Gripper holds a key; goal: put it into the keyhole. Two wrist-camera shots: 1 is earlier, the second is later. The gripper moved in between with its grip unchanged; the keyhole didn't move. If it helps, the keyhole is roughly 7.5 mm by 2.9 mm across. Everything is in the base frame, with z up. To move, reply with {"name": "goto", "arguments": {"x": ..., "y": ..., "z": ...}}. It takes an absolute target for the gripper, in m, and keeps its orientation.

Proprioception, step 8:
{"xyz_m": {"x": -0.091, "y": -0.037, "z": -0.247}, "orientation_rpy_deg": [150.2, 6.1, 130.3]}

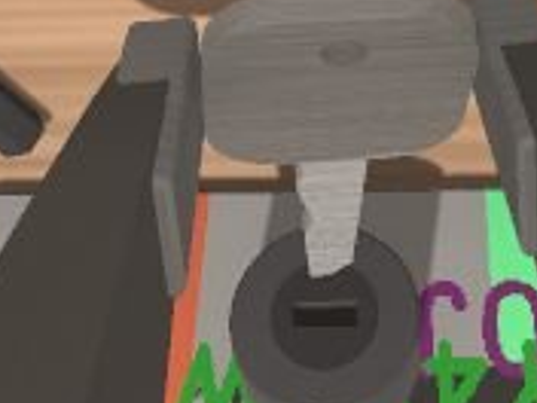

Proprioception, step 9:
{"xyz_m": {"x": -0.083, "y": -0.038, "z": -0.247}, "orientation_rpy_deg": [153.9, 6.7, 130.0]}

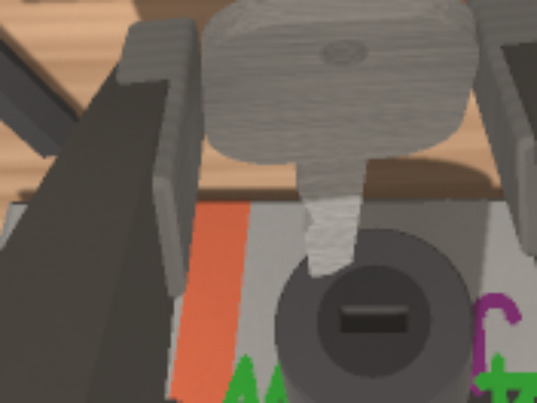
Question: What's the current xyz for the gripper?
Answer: {"x": -0.083, "y": -0.038, "z": -0.247}
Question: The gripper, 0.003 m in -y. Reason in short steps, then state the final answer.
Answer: Now at {"x": -0.083, "y": -0.038, "z": -0.247}
Move by {"x": 0.000, "y": -0.003, "z": 0.000}
x: -0.083 + 0.000 = -0.083
y: -0.038 - 0.003 = -0.041
z: -0.247 + 0.000 = -0.247
So: {"name": "goto", "arguments": {"x": -0.083, "y": -0.041, "z": -0.247}}
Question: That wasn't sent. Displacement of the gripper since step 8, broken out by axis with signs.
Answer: {"x": 0.008, "y": -0.001, "z": 0.000}
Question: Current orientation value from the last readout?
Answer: [153.9, 6.7, 130.0]
